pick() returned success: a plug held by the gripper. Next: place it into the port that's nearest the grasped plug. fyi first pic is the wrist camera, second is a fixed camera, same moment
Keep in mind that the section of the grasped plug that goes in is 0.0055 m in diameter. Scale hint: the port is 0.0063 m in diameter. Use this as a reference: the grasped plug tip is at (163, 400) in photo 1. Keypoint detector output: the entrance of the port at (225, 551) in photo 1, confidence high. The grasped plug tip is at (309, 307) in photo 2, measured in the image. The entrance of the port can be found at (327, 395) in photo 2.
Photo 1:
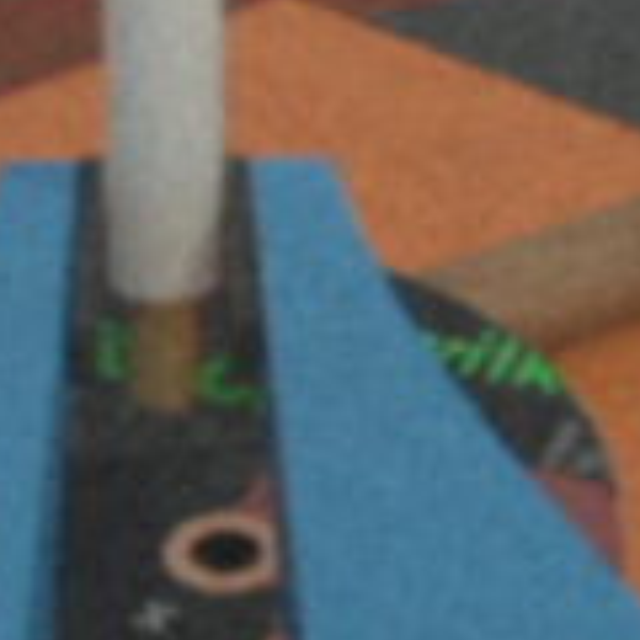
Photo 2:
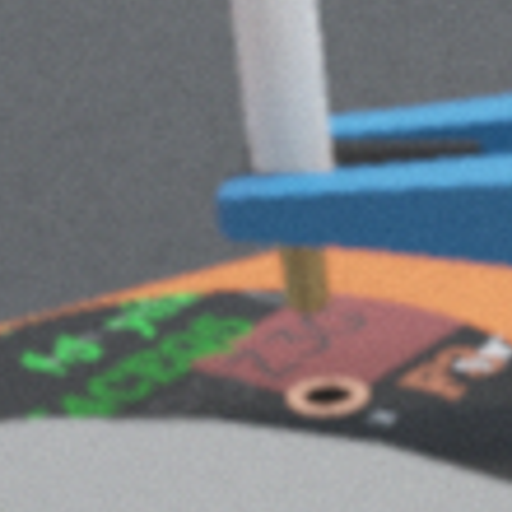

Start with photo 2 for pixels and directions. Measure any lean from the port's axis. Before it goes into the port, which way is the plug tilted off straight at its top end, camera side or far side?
Far side
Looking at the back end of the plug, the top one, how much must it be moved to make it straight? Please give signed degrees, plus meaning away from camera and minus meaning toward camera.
-2°
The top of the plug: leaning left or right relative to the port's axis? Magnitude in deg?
left, 1 deg
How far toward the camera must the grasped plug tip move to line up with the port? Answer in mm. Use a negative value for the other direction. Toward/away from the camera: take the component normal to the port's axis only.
-4
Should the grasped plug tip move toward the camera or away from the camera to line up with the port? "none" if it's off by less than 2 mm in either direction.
away
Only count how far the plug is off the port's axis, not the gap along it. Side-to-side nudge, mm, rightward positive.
1 mm
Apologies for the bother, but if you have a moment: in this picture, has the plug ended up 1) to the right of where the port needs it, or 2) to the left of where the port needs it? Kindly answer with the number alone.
2
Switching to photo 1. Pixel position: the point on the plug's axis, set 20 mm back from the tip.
(162, 166)
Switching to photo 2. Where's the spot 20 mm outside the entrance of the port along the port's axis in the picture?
(313, 243)
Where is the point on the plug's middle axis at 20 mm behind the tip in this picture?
(290, 144)
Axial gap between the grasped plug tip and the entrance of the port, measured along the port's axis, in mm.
14 mm
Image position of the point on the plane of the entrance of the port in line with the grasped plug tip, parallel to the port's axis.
(319, 411)
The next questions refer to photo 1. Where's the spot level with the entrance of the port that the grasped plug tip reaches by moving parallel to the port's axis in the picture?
(170, 551)
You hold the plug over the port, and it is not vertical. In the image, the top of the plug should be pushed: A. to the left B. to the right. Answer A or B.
A
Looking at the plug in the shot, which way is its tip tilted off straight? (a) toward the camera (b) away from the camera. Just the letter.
a
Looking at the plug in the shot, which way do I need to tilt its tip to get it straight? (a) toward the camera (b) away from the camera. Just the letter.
b
